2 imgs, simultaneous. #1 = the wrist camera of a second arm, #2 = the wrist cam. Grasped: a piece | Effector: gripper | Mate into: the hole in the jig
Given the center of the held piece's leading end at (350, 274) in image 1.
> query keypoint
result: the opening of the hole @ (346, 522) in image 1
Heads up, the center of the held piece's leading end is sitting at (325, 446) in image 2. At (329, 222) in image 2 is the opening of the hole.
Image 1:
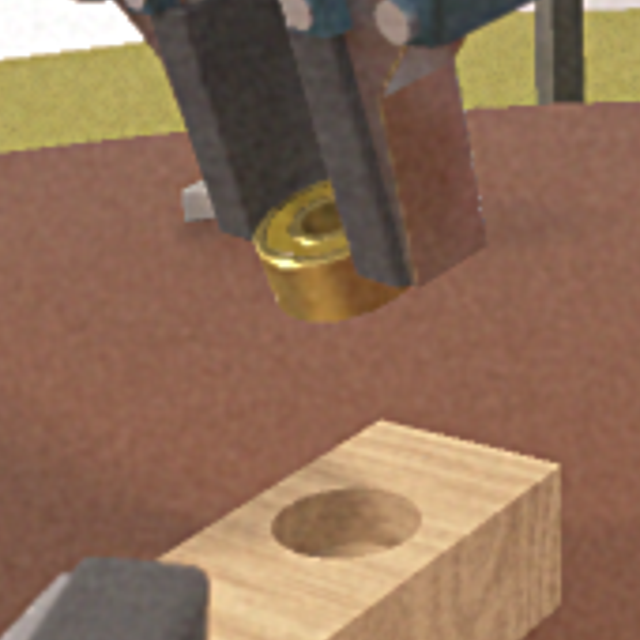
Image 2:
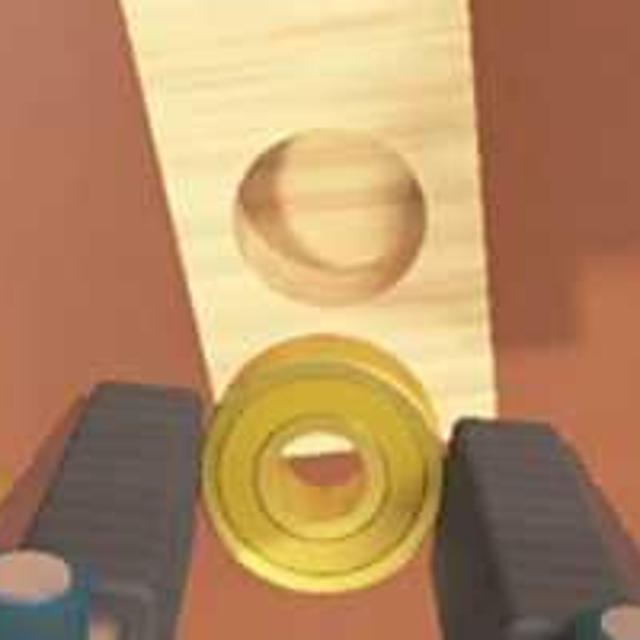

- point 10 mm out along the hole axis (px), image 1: (340, 452)
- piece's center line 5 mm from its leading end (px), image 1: (338, 241)
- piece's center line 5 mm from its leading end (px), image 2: (322, 464)
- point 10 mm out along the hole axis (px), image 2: (327, 270)
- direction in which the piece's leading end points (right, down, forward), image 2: [0.04, -0.34, 0.94]
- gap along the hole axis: 32.7 mm
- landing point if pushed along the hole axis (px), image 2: (332, 258)
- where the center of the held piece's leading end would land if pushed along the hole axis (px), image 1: (366, 509)
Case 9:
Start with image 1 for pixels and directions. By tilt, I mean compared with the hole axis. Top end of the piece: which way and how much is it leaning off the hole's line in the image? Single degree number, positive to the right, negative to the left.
-13.3°
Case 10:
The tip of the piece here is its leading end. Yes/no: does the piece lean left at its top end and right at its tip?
yes
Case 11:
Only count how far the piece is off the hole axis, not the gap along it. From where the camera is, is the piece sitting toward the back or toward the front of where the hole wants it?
back
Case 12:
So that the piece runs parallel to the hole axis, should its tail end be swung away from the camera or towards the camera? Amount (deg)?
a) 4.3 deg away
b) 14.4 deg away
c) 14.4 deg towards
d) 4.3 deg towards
b
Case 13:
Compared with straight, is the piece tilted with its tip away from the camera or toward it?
It's tilted with its tip away from the camera.
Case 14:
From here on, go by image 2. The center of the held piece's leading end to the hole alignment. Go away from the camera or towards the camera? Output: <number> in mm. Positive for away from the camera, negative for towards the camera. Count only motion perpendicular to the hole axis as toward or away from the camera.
-4.0
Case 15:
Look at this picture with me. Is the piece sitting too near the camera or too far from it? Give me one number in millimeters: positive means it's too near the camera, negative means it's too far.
-4.0 mm
